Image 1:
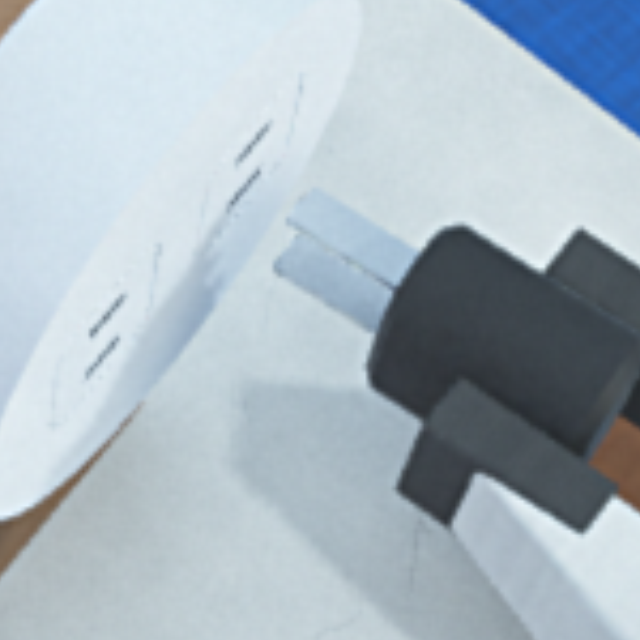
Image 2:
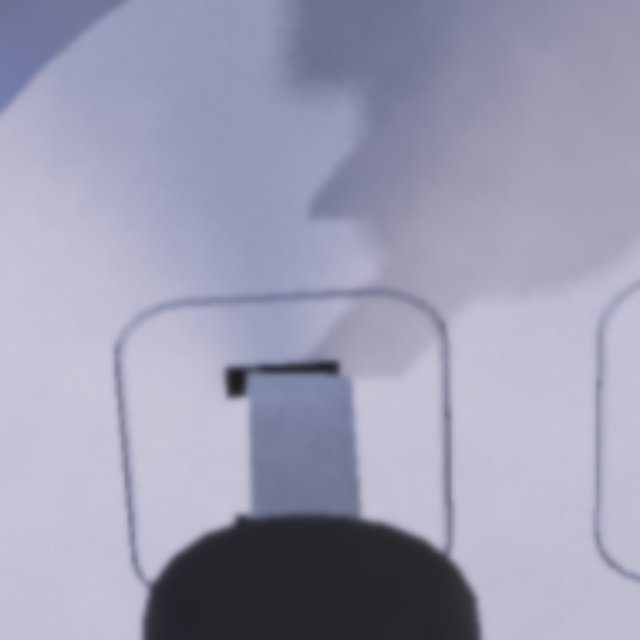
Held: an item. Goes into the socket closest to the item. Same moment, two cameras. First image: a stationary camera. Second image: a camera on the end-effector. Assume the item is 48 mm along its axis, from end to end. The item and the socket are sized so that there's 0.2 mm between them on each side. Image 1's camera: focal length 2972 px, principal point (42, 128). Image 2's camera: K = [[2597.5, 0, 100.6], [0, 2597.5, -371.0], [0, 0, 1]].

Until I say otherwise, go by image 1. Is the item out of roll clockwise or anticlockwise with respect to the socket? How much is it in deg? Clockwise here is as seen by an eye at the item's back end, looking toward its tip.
Clockwise, 4°
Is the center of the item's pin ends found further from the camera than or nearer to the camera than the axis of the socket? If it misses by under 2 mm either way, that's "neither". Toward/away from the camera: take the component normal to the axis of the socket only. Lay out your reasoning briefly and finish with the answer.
Image 1: tip at (291, 227), socket at (248, 166)
Image 2: tip at (296, 458), socket at (286, 454)
Let g be the gap along the axis, d the offset away from image 1's camera, and s the offset downward in image 1
s ≈ 3.4 mm
In image 1 it looks 9.2 mm out along the axis: 0.98 g + 0.2 d = 9.2
In image 2 it looks 0.3 mm out along the axis: 0.69 g - 0.66 d - 0.3 s = 0.3
Solving: g = 8.1 mm, d = 6.4 mm
Answer: Further
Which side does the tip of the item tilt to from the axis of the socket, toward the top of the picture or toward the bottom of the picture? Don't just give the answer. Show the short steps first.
Tip at (291, 227)
30 mm back along its center line: (484, 350)
If it were straight, that would be at (479, 357)
The difference has a component of 8.4 px toward the top of the picture
At about 7.73 px/mm, that's 8.4 / 7.73 = 1.1 mm
Its back end leans asin(1.1 / 30) = 2° that way, so its tip points toward the bottom of the picture
Answer: Down
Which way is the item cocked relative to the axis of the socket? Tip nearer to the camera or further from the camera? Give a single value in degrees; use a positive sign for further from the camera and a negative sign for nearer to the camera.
-1
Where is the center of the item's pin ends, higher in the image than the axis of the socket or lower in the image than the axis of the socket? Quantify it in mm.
Lower, 3.4 mm
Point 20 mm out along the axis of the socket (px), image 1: (374, 252)
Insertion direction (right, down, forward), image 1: [-0.79, -0.55, 0.27]
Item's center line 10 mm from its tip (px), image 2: (301, 582)
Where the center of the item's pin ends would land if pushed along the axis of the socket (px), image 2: (287, 368)
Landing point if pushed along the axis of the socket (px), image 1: (242, 193)
